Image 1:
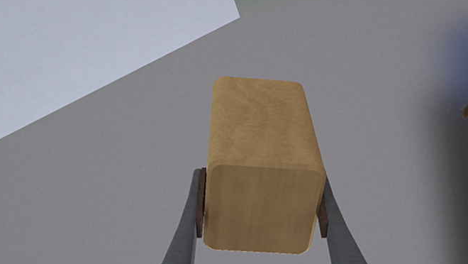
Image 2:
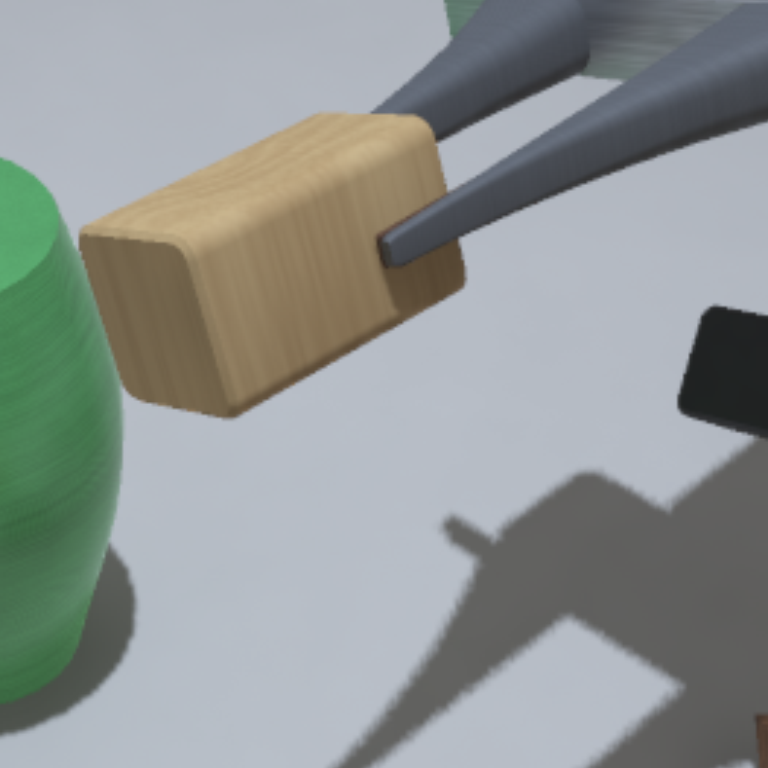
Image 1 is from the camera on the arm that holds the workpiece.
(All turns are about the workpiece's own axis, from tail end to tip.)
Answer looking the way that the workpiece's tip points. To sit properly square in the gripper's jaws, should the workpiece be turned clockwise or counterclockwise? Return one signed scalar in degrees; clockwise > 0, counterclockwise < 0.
-5
